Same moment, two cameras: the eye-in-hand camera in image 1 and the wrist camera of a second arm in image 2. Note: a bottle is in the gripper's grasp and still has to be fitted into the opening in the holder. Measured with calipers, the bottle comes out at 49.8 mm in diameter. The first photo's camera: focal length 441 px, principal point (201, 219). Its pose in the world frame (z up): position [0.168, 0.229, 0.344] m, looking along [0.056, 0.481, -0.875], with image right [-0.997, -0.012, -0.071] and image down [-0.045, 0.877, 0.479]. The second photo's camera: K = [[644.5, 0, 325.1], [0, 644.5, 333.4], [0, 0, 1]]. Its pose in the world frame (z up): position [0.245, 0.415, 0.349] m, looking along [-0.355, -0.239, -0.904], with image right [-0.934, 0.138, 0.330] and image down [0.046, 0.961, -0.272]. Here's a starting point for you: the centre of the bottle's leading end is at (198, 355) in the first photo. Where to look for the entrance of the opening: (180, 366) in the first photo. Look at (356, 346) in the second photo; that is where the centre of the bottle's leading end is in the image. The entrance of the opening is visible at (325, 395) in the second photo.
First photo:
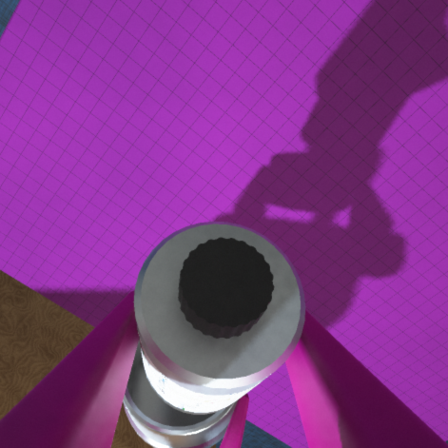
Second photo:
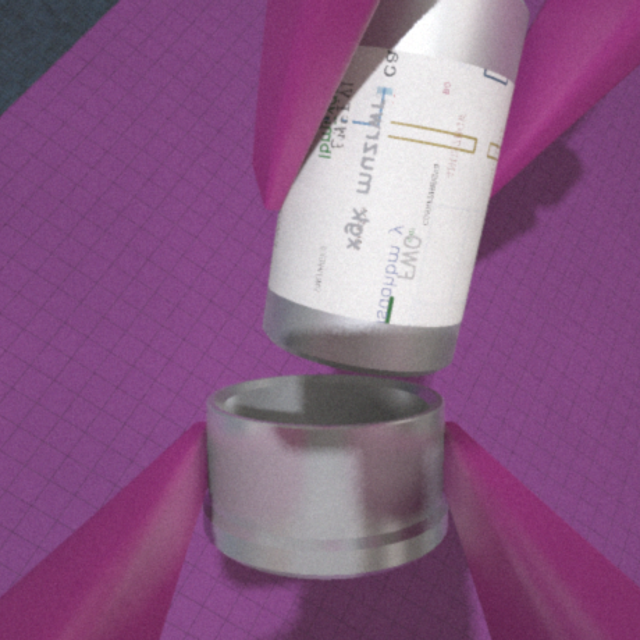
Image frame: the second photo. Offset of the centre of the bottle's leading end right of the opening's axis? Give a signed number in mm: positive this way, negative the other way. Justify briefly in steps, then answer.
Leading end at (356, 346), opening at (325, 395)
Gap along the axis ≈ 12.2 mm
Pushed straight in, it lands at (355, 392)
Its miss has a component of 30.2 px right
Scale that way ≈ 3.85 px/mm
Offset = 30.2 / 3.85 = 7.8 mm
Answer: 7.8
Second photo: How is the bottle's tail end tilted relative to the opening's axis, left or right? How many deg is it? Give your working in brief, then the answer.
Leading end at (356, 346)
50 mm back along its center line: (392, 149)
If it were straight, that would be at (357, 148)
The difference has a component of 33.9 px right
At about 4.07 px/mm, that's 33.9 / 4.07 = 8.3 mm
Its tail end leans asin(8.3 / 50) = 10° that way, so its leading end points left
Answer: Right, 10°
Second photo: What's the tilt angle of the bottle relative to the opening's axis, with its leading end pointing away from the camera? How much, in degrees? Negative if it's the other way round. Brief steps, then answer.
If it were straight, the bottle would be seen about 82° from end-on
It's seen about 75° from end-on
Its tail end leans 82 - 75 = 7° toward the camera, so its leading end points away from the camera
Answer: 7
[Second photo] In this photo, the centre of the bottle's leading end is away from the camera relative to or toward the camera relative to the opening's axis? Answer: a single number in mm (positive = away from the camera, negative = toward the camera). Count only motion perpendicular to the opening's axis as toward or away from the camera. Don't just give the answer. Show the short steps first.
The second photo: leading end at (356, 346), opening at (325, 395)
The first photo: leading end at (198, 355), opening at (180, 366)
Let g be the gap along the axis, d the offset away from the second photo's camera, and s the offset to the right in the second photo
s ≈ 7.8 mm
In the second photo it looks 12.8 mm out along the axis: 0.98 g + 0.22 d - 0.01 s = 12.8
In the first photo it looks 3.3 mm out along the axis: 0.35 g + 0.75 d - 0.55 s = 3.3
Solving: g = 12.1 mm, d = 4.5 mm
Answer: 4.5
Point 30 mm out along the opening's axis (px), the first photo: (176, 340)
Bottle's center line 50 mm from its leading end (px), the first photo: (209, 326)
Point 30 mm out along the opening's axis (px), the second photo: (325, 278)
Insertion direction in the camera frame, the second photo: [0.00, 0.99, 0.13]
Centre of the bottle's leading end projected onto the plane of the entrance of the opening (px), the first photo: (199, 365)
